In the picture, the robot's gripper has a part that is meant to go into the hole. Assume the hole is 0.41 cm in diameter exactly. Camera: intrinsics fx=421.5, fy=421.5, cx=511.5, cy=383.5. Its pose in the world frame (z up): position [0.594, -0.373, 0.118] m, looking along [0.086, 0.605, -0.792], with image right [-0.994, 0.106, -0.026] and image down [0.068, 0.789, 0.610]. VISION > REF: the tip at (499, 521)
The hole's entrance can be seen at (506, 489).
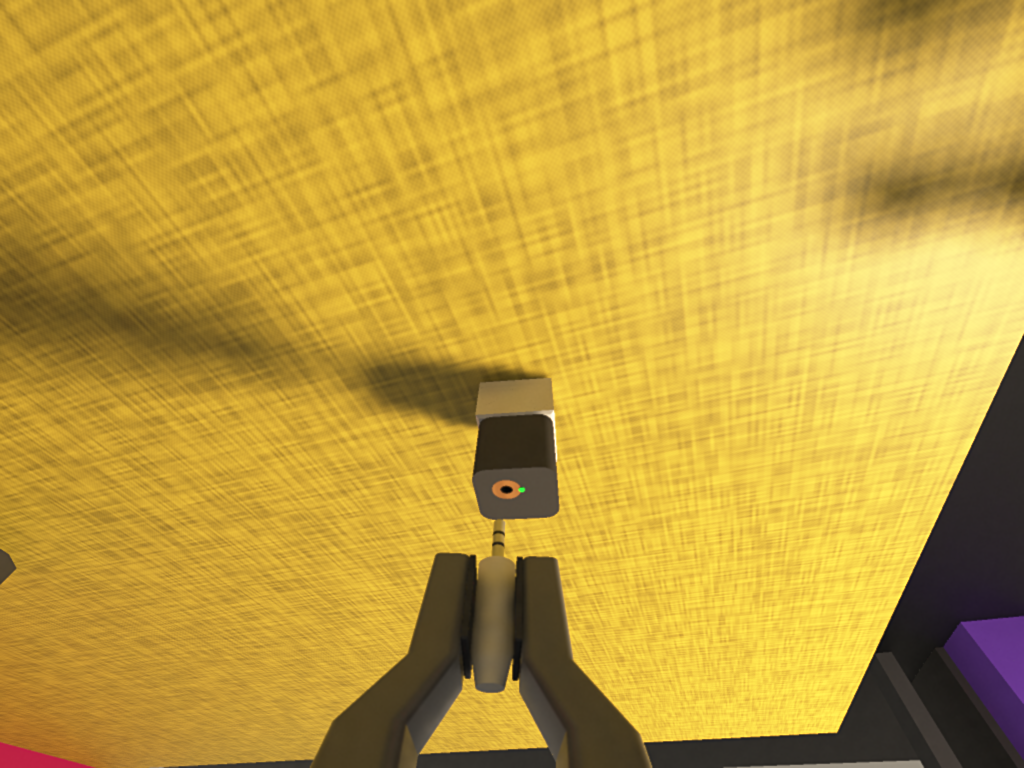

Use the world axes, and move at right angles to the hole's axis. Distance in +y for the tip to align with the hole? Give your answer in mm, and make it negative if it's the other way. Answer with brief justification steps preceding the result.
Move right ≈ 1.7 mm, along [-0.99, 0.15, 0.00]
Move away from the camera ≈ 0.1 mm, along [0.15, 0.99, 0.00]
y: 1.7 × 0.15 + 0.1 × 0.99 = 0.4 mm
Answer: 0.4
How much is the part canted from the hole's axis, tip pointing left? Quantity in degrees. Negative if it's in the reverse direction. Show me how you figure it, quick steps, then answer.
Tip at (499, 521)
30 mm back along its center line: (493, 628)
If it were straight, that would be at (493, 628)
The difference has a component of 0.0 px left
At about 4.12 px/mm, that's 0.0 / 4.12 = 0.0 mm
Its rear end leans asin(0.0 / 30) = 0° that way
Answer: 0
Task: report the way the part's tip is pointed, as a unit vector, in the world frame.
[0.00, 0.00, -1.00]
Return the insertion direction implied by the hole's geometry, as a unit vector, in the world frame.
[0.00, 0.00, -1.00]
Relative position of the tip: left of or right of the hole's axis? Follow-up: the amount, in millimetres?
Left, 1.7 mm
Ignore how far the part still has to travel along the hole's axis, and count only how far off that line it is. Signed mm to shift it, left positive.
-1.7 mm
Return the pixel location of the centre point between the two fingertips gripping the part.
(496, 578)
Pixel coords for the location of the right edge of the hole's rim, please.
(512, 489)
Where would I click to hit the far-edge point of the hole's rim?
(506, 493)
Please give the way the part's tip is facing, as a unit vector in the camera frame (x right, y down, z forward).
[0.03, -0.61, 0.79]
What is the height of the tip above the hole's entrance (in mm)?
11.9 mm
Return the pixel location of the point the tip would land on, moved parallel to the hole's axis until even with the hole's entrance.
(501, 489)
